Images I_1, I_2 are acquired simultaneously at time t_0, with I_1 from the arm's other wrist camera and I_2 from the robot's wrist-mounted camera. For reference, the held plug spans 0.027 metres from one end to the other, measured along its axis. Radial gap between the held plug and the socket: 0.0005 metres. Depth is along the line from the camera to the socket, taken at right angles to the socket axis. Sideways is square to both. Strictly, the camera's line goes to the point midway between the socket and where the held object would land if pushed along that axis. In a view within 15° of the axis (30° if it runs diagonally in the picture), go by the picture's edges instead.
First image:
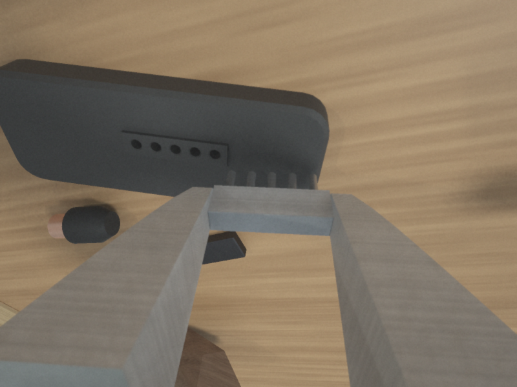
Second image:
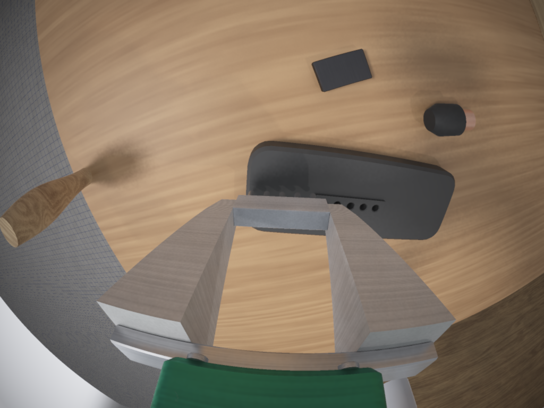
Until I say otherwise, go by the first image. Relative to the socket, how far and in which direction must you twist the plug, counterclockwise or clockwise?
Twist it 4° clockwise.

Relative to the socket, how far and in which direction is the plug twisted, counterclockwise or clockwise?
It's twisted 4° counterclockwise.

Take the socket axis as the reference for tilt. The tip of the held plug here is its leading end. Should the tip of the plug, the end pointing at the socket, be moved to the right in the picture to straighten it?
Yes

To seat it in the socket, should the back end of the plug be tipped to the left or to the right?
left

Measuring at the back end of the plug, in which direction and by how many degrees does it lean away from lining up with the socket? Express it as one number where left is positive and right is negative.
-3°

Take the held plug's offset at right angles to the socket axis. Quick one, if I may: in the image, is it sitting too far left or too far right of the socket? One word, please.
right

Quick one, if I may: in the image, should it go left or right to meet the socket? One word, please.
left

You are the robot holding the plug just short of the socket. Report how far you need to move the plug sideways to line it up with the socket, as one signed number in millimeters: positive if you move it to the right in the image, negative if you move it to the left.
-39 mm
